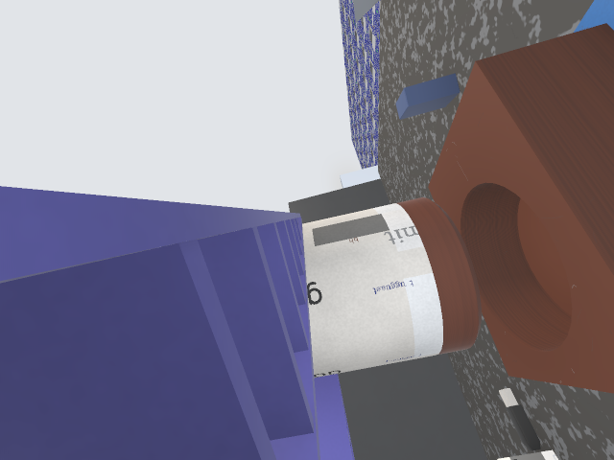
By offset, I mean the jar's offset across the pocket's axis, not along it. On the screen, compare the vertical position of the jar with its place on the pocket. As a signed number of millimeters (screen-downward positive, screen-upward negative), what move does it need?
+3 mm
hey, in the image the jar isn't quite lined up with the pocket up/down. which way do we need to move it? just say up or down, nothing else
down
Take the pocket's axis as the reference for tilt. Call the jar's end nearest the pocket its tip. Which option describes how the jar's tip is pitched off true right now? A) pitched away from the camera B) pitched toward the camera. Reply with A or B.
A
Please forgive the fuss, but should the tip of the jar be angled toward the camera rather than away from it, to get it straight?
Yes
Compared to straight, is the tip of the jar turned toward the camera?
No
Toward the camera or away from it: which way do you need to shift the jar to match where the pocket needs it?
Toward
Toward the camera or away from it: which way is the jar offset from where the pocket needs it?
Away
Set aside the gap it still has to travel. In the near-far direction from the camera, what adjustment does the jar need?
Move it nearer the camera.
